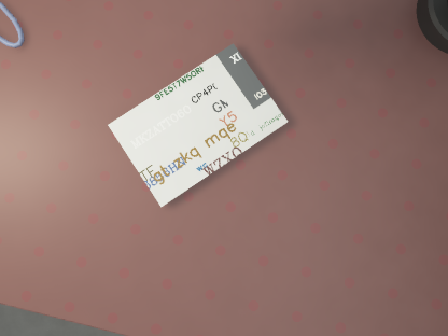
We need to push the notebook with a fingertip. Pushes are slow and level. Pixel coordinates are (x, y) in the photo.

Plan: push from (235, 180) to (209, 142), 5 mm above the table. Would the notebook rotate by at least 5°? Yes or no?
No
